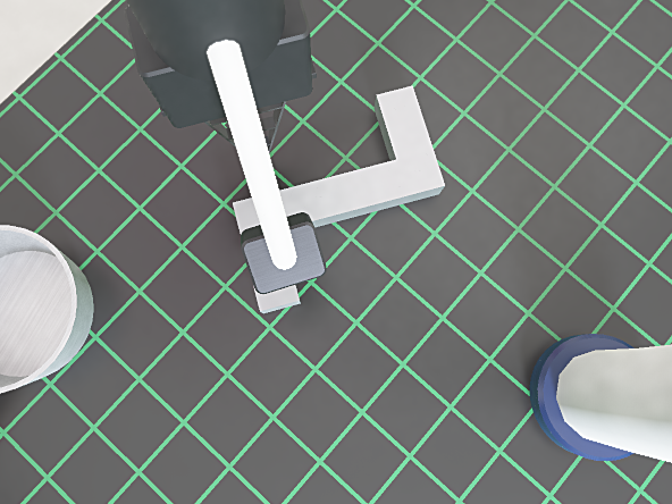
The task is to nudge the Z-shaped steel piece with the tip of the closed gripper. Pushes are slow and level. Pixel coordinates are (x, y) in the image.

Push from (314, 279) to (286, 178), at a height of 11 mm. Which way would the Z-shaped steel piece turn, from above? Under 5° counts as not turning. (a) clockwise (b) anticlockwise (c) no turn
a
